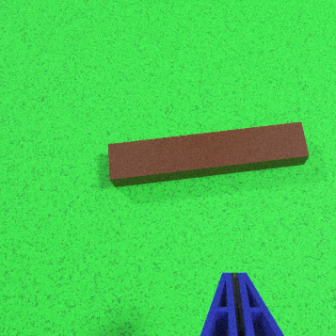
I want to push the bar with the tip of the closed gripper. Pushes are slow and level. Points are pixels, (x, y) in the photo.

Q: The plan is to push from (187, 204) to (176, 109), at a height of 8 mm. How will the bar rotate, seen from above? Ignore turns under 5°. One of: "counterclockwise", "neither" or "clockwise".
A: clockwise
